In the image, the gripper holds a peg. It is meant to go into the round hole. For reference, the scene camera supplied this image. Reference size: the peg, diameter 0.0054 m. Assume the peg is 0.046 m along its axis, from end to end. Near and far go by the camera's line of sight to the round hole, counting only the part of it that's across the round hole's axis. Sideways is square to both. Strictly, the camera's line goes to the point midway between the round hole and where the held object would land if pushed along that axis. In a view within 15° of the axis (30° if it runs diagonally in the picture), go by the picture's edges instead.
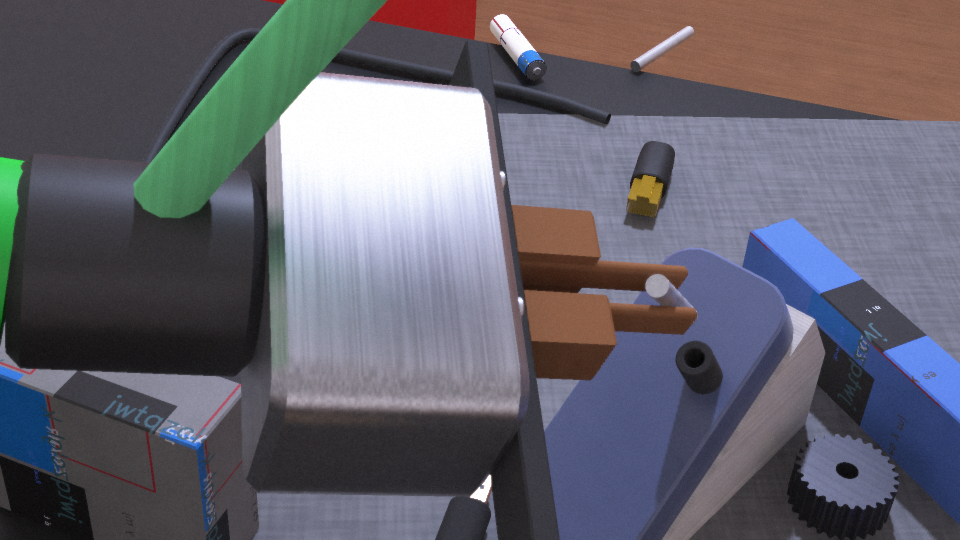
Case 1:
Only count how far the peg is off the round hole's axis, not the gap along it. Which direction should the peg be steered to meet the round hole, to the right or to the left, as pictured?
It should be steered to the left.
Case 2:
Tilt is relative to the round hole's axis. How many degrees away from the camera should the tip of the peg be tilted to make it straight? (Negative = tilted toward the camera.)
-13°
